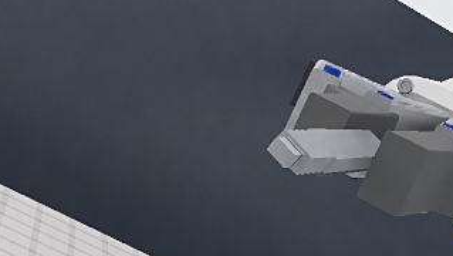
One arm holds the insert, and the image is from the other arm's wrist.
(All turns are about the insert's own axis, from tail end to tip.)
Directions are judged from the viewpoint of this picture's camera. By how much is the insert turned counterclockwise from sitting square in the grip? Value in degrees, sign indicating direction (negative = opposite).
-19
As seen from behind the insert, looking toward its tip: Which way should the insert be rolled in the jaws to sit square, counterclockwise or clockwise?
Clockwise
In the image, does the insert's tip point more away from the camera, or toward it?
Toward
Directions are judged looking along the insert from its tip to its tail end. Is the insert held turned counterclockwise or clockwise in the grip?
Clockwise
